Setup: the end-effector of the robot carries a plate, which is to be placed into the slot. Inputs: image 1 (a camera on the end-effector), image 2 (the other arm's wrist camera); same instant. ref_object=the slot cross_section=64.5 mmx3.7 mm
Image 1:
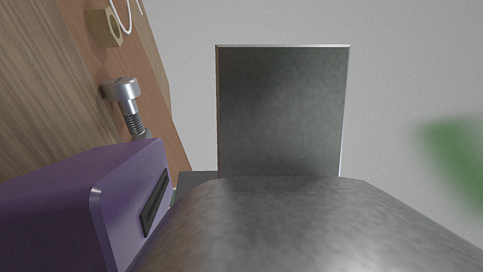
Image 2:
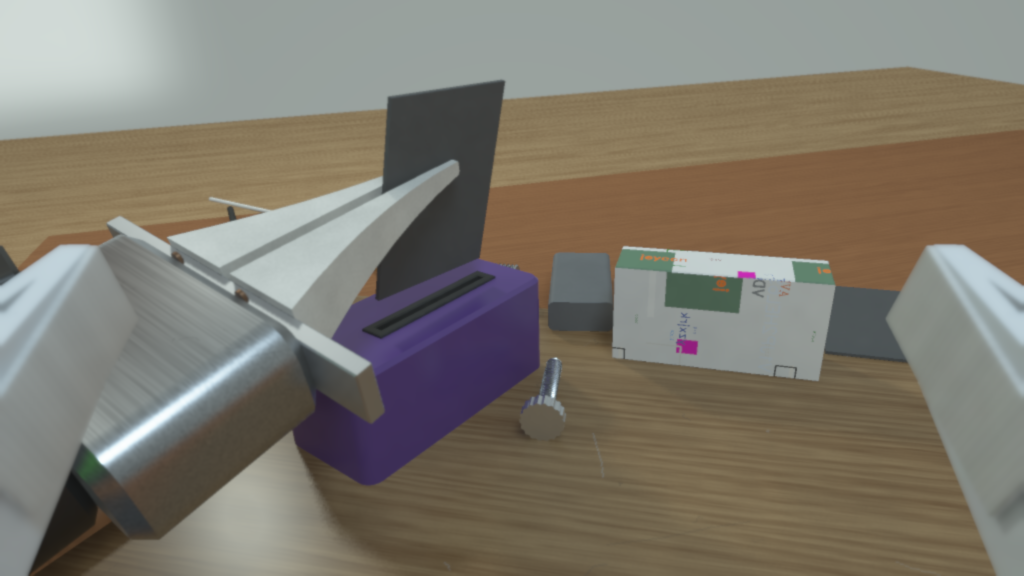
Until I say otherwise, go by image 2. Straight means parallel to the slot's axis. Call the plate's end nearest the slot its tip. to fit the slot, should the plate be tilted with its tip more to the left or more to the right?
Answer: right
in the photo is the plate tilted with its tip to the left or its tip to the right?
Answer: left
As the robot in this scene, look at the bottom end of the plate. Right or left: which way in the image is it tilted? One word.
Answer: left
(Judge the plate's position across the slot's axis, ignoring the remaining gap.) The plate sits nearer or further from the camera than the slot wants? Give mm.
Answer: Further, 1.2 mm.
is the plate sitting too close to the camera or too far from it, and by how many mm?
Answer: too far from the camera, 1.2 mm
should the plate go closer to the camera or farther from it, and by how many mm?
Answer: closer to the camera, 1.2 mm
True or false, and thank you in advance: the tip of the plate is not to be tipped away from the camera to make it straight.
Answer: True
